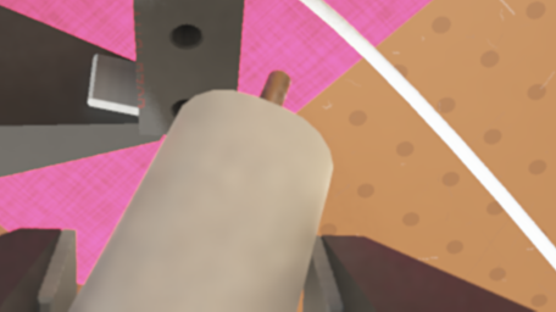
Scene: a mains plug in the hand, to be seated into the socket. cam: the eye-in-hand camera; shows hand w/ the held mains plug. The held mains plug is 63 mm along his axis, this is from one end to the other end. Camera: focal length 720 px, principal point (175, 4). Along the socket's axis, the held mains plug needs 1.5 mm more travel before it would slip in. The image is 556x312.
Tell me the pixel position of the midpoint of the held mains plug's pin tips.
(266, 115)

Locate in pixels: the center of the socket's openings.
(186, 75)

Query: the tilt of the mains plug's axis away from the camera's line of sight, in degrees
41 degrees

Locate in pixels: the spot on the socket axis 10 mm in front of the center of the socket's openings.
(186, 117)

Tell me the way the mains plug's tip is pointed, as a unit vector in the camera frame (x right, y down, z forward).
[0.35, -0.49, 0.80]

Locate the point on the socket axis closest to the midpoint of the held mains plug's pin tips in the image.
(186, 81)

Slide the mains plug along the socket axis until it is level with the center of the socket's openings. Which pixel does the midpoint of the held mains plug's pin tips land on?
(265, 109)

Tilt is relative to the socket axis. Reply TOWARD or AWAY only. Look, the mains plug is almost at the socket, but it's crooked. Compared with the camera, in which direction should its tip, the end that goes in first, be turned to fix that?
TOWARD

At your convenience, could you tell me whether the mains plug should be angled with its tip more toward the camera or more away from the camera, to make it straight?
Toward

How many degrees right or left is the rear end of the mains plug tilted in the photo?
19° left.

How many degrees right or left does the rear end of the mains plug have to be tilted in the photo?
19° right.

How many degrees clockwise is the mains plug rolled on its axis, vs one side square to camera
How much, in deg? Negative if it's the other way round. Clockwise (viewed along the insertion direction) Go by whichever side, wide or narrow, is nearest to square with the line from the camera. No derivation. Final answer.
-1

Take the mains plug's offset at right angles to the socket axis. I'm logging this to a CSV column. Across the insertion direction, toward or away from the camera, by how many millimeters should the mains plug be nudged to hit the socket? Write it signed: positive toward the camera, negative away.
10.3

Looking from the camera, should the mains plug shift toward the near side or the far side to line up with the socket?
Near side

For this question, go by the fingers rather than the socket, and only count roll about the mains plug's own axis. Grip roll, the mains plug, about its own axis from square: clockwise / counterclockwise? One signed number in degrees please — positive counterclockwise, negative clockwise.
-12

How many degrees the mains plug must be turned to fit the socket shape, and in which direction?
10° counterclockwise

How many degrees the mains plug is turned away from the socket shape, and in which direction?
10° clockwise
